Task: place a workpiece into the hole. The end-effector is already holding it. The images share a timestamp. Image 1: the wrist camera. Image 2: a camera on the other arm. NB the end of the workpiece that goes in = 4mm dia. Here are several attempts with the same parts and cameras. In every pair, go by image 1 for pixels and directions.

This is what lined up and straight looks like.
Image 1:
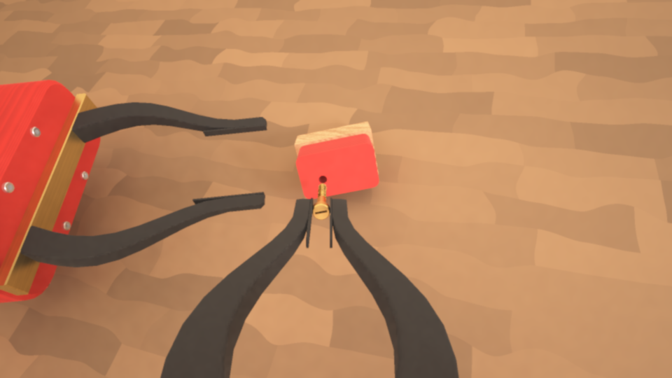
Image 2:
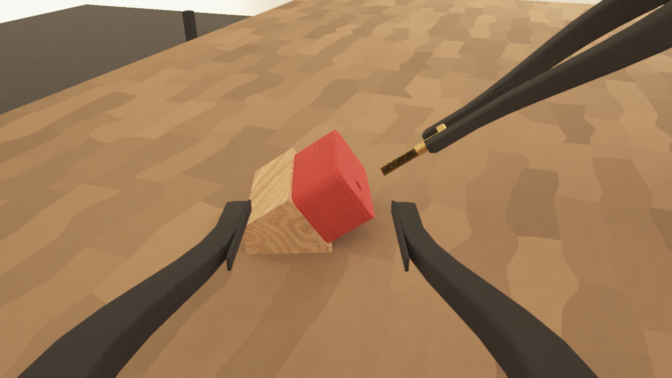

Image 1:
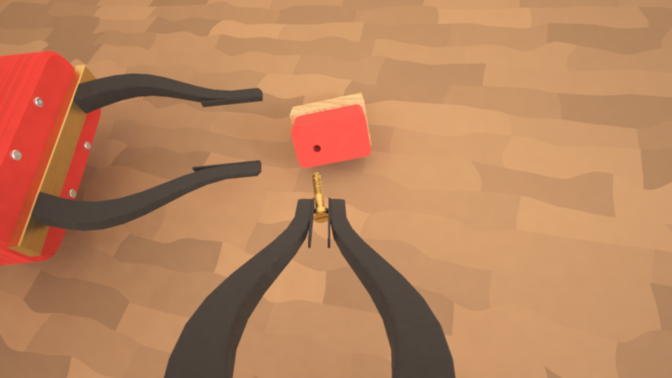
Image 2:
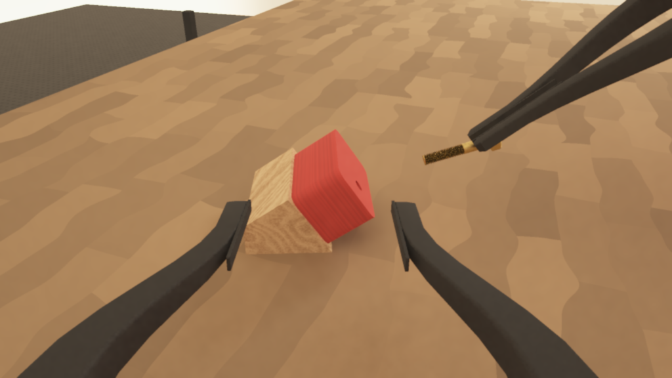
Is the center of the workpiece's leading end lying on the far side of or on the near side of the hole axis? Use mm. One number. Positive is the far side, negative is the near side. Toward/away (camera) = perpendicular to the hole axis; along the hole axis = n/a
4.3
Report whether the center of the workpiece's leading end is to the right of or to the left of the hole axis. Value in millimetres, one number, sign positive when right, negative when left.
0.8
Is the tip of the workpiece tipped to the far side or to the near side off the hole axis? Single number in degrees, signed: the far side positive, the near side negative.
-16
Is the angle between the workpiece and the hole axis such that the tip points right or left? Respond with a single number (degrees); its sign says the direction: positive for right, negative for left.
-8
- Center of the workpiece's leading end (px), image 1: (316, 175)
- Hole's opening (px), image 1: (316, 148)
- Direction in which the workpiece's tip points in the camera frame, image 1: [-0.12, -0.69, 0.71]

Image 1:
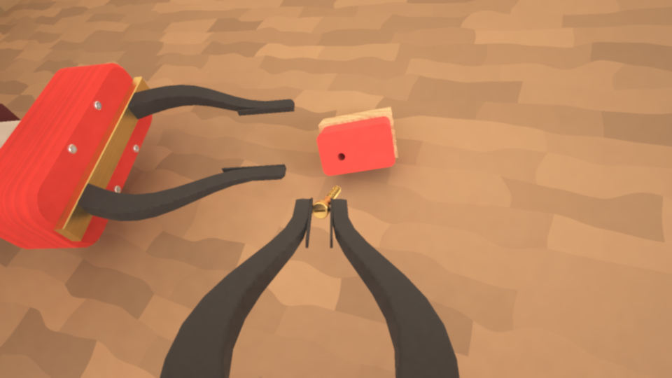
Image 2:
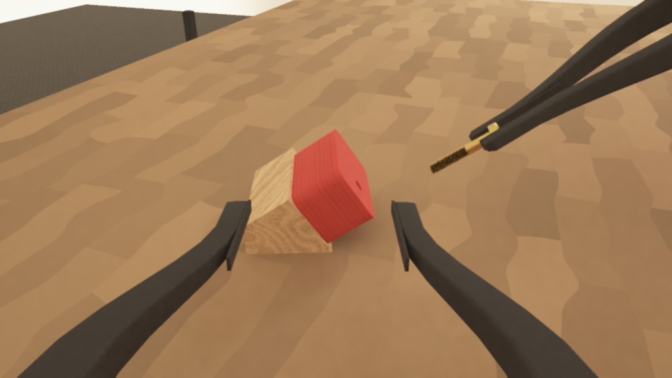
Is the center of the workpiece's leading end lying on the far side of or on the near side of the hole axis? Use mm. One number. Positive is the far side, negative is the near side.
8.3
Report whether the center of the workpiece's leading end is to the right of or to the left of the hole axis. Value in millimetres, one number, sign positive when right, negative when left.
3.7
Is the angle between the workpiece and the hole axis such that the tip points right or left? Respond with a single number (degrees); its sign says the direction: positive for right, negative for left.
9
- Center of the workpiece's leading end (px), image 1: (337, 189)
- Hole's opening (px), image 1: (341, 156)
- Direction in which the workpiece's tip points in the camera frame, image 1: [0.28, -0.34, 0.90]

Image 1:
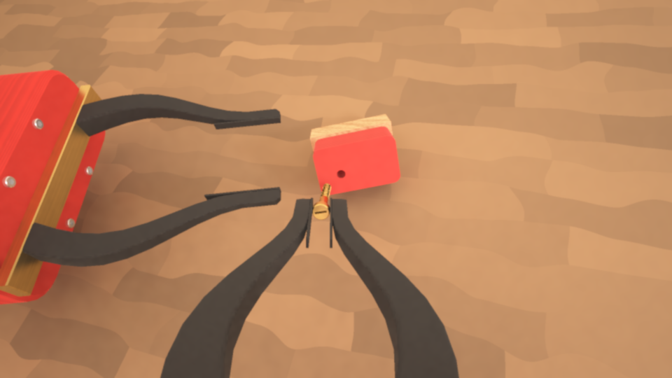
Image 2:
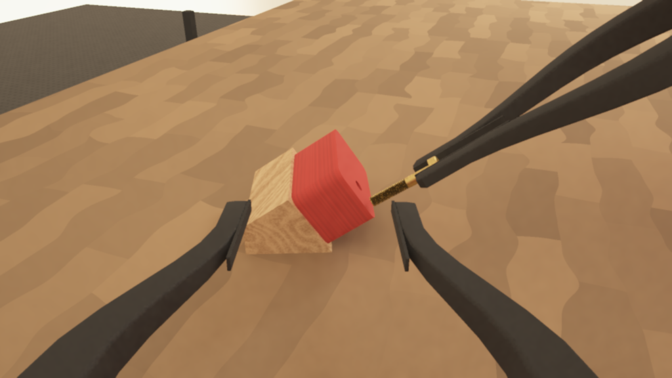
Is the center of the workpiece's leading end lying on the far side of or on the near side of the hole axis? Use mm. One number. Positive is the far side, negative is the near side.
5.7
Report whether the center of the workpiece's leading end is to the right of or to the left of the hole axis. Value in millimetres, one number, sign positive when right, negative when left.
-7.0
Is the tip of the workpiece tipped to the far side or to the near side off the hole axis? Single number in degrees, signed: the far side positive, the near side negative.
0
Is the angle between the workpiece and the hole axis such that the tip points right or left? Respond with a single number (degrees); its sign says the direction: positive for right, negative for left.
5
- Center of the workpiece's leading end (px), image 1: (327, 186)
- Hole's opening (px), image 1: (341, 174)
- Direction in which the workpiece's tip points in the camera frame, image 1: [0.08, -0.40, 0.91]
